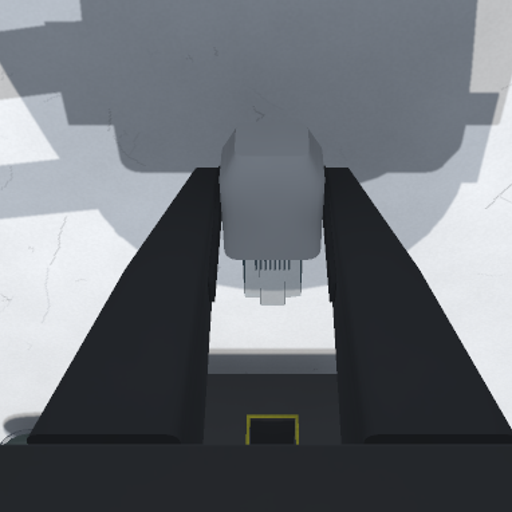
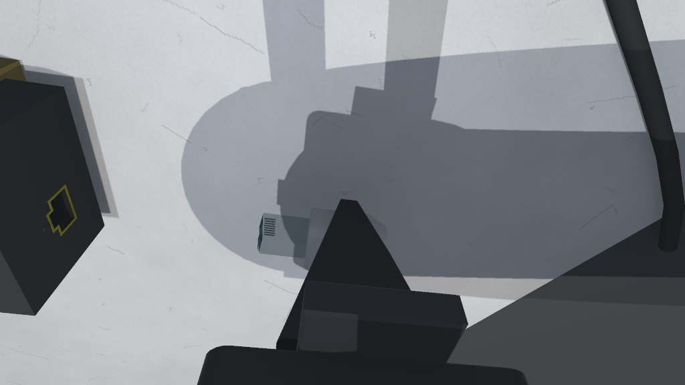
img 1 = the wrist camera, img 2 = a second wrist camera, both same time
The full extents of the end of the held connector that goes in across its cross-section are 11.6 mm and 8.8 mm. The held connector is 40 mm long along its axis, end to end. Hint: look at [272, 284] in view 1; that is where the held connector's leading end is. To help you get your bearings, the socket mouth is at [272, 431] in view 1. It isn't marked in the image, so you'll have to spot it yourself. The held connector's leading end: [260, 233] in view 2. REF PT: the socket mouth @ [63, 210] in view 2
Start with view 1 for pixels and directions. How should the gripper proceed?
It's lined up and straight, so push it straight in.
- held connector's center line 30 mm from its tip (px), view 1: [272, 180]
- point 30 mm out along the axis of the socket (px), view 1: [272, 367]
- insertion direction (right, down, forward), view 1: [0.00, 0.79, 0.61]
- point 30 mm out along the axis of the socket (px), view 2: [162, 221]
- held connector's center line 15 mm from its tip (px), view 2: [307, 238]
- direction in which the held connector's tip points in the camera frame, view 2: [-0.99, -0.12, -0.07]
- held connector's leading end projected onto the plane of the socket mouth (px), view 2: [63, 209]
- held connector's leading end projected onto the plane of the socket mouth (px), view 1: [272, 430]
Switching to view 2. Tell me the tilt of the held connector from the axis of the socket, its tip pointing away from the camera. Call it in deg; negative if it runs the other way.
0
